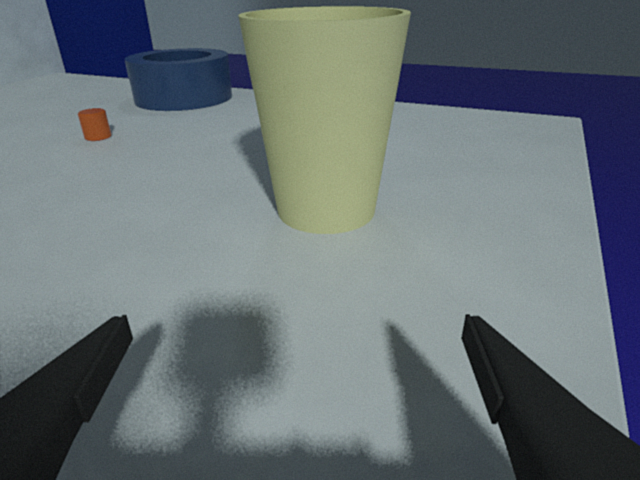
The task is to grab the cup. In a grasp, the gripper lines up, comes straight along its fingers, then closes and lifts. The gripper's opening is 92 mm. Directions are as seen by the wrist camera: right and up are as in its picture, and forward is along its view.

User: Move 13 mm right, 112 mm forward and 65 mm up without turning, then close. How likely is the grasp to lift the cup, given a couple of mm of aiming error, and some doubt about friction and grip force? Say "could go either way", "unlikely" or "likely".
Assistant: unlikely
